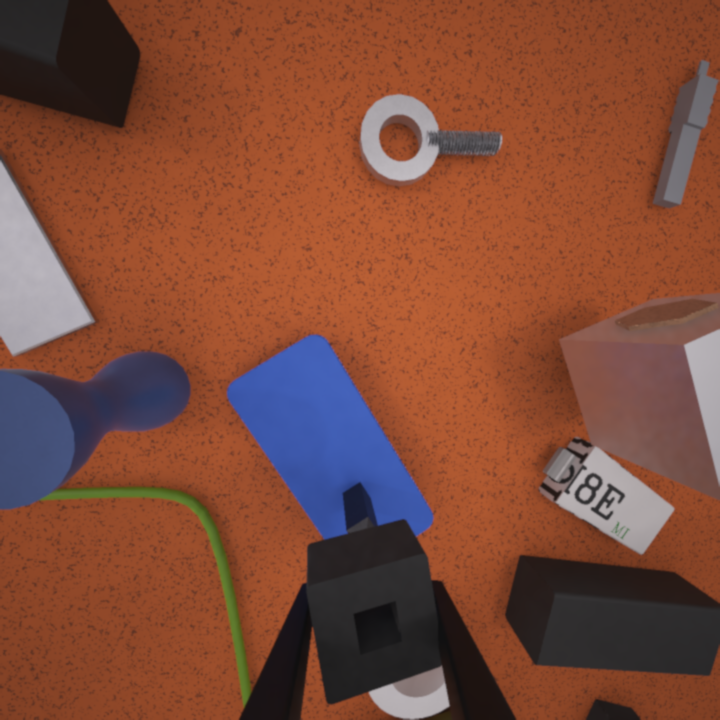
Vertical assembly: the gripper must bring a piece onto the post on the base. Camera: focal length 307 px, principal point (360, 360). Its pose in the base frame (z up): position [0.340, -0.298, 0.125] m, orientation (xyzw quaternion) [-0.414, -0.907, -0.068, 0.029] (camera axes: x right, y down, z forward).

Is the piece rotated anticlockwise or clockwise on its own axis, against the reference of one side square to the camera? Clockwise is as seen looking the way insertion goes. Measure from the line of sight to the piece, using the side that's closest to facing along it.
clockwise

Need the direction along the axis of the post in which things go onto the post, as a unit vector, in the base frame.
[0.00, 0.00, -1.00]

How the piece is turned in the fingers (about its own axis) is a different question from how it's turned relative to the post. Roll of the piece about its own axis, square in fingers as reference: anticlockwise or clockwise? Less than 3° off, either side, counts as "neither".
anticlockwise

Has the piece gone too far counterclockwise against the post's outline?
No

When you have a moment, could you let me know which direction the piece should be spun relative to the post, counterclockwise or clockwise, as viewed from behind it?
Counterclockwise

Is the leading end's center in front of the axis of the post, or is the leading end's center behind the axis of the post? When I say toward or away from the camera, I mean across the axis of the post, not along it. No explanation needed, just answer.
in front

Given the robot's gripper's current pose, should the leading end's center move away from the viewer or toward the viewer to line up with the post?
away

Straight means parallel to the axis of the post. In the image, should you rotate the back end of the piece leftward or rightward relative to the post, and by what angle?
Leftward, 4°

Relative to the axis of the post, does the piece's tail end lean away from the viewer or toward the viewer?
toward

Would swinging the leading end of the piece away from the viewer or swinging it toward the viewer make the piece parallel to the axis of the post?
toward

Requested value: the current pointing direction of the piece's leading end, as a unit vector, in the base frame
[0.09, 0.00, -1.00]

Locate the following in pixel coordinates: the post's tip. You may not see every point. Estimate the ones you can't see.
(364, 537)

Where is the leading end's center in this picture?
(365, 578)

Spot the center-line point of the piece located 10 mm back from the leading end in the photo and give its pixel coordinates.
(374, 615)

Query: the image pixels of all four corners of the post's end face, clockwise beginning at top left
(354, 535), (367, 527), (374, 538), (361, 547)

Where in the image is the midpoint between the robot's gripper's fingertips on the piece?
(371, 588)

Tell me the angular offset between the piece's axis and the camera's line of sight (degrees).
38

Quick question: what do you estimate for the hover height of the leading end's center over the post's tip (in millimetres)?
20

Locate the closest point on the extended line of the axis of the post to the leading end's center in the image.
(374, 594)

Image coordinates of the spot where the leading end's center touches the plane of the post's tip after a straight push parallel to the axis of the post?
(357, 524)
